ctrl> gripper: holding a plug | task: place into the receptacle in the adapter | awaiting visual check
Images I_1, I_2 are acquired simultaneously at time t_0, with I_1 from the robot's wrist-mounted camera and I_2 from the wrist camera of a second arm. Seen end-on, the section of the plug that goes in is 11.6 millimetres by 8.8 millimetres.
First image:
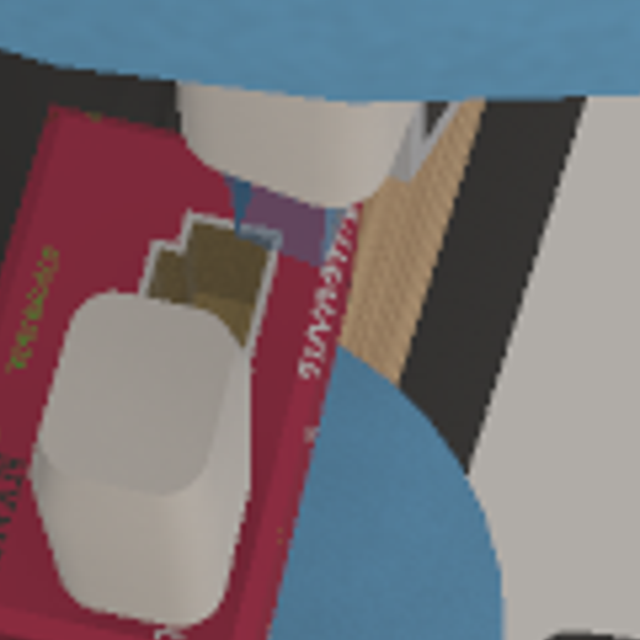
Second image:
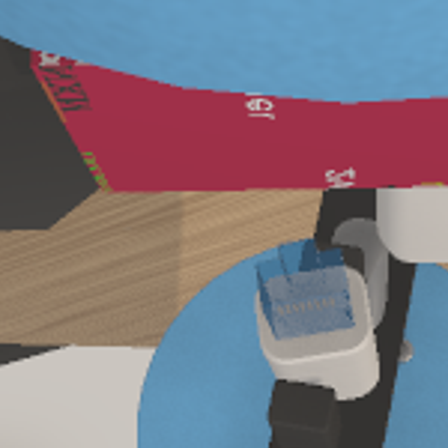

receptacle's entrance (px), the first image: [216, 291]
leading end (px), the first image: [308, 184]
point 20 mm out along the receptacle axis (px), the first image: [214, 181]
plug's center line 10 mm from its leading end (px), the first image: [310, 118]
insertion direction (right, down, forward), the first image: [-0.06, 0.31, 0.95]
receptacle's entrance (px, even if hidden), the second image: [250, 112]
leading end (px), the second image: [301, 277]
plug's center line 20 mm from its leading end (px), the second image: [316, 324]
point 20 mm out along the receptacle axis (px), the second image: [269, 192]
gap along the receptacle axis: 29.4 mm
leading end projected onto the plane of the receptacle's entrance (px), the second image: [280, 177]
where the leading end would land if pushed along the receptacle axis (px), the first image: [296, 346]
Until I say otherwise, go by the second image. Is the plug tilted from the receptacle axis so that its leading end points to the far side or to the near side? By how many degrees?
0.0°
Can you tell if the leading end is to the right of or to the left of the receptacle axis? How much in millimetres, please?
1.6 mm right
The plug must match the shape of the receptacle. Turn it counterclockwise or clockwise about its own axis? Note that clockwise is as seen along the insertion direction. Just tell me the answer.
counterclockwise
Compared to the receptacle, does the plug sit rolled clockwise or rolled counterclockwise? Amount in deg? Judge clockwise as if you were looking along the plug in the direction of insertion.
8.5° clockwise
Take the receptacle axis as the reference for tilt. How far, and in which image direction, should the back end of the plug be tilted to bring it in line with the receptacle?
2.4° to the left
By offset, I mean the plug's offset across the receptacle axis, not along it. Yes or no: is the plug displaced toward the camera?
Yes
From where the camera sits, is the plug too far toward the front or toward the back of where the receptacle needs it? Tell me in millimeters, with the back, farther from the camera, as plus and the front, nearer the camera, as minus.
-8.3 mm
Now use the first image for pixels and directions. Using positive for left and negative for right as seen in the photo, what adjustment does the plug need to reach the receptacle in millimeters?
+6.9 mm
